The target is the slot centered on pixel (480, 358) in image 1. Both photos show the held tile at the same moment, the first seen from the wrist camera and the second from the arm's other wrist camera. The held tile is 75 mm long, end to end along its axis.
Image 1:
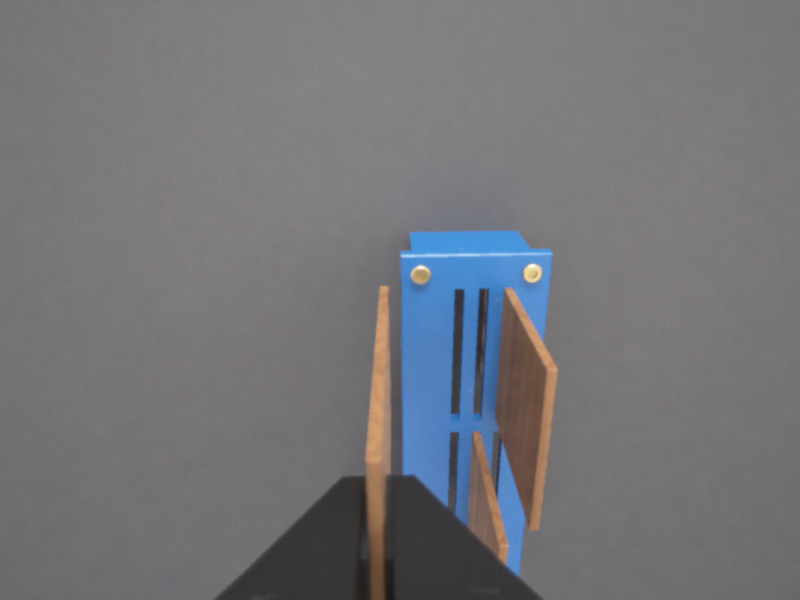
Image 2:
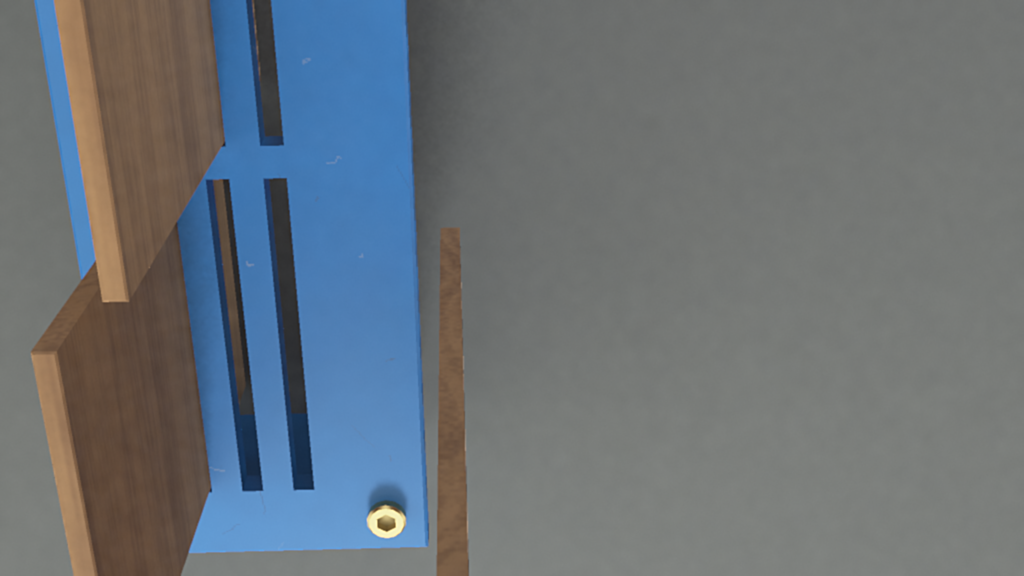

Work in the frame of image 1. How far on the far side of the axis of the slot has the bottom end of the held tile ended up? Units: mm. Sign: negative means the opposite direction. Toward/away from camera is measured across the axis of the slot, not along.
-8.0
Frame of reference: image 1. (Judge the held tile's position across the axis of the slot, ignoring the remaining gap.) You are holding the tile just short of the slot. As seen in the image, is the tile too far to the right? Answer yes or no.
No
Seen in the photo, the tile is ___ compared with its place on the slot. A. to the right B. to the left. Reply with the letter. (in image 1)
B
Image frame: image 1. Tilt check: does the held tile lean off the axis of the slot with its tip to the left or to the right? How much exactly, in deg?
0°
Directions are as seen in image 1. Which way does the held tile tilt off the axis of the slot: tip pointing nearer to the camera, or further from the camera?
Further
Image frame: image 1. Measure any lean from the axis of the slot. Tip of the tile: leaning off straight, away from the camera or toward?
Away
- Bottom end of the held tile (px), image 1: (385, 359)
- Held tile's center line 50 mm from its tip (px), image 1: (381, 474)
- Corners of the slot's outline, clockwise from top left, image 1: (479, 288), (489, 288), (481, 420), (472, 421)
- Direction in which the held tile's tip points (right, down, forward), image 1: [-0.01, -0.36, 0.93]
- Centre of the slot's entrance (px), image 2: (236, 344)
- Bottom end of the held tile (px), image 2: (455, 388)
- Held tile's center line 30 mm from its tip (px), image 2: (456, 537)
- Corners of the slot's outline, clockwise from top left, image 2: (205, 179), (229, 179), (263, 491), (242, 491)
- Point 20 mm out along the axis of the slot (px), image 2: (205, 424)
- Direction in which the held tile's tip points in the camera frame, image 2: [-0.04, -0.45, 0.89]
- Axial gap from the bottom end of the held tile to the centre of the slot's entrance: 6.1 mm
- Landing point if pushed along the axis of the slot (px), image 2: (455, 365)
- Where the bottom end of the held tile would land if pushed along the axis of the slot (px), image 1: (385, 348)
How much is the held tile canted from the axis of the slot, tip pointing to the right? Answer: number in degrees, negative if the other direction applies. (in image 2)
-1
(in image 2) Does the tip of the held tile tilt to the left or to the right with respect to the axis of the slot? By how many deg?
Left, 1°
